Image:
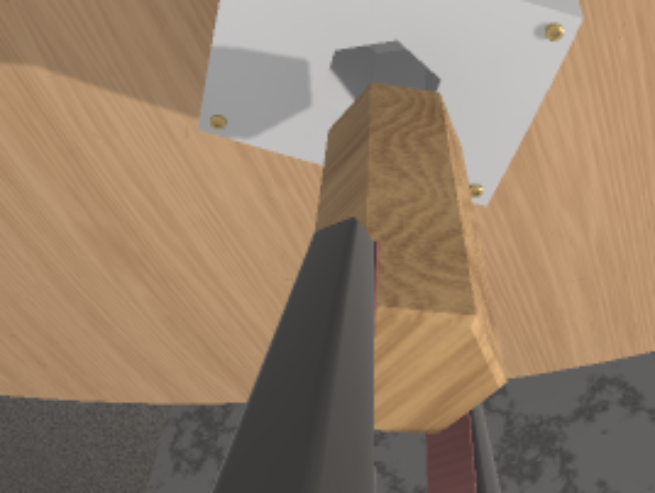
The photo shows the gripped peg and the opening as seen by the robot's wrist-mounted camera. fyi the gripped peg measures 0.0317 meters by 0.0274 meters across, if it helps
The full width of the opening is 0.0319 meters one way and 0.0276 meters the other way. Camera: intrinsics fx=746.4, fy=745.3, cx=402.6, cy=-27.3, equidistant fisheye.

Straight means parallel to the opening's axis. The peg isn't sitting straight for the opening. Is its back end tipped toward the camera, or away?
Toward
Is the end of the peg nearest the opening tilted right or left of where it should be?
left
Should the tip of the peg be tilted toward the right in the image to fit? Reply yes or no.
yes
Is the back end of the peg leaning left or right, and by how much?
Right, 4°
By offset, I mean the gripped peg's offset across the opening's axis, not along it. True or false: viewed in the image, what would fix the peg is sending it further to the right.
False
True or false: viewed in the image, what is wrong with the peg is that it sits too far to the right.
True
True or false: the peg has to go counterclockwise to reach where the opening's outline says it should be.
True.
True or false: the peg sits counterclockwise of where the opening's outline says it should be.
False.
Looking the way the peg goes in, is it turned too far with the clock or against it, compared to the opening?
With it
